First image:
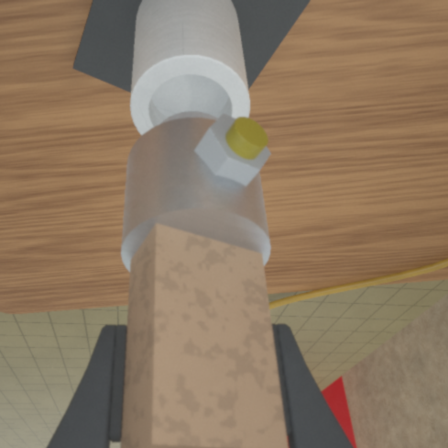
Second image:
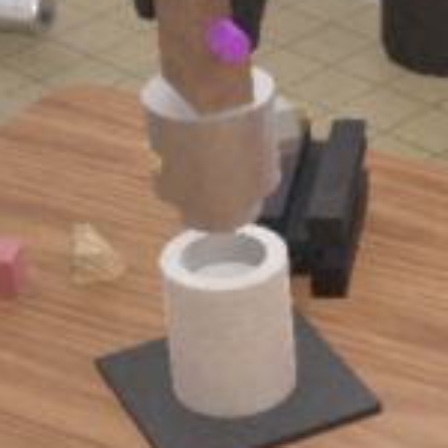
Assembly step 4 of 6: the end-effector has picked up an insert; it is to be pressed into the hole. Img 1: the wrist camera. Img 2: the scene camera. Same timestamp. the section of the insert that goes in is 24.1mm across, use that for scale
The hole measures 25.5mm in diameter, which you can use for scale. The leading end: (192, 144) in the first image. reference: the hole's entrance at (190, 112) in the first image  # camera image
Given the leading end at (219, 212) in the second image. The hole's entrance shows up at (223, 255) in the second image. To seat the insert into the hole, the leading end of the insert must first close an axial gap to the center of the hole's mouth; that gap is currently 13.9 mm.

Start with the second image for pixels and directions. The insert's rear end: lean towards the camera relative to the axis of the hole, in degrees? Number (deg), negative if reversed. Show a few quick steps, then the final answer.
If it were straight, the insert would be seen about 60° from end-on
It's seen about 60° from end-on
Its rear end leans 60 - 60 = 0°
Final answer: 0

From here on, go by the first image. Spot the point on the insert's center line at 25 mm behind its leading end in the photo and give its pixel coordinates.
(194, 212)

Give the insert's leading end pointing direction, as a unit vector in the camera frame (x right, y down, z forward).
[-0.05, -0.86, 0.51]

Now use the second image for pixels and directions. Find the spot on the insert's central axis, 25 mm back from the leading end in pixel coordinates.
(212, 135)

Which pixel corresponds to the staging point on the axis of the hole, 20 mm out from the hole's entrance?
(217, 194)

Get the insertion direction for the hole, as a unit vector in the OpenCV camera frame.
[0.05, 0.88, 0.48]

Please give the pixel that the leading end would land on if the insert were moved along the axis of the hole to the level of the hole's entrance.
(223, 255)

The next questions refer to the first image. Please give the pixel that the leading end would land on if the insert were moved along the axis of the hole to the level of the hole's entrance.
(190, 112)

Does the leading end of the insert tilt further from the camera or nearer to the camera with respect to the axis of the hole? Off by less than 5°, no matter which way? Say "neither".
neither
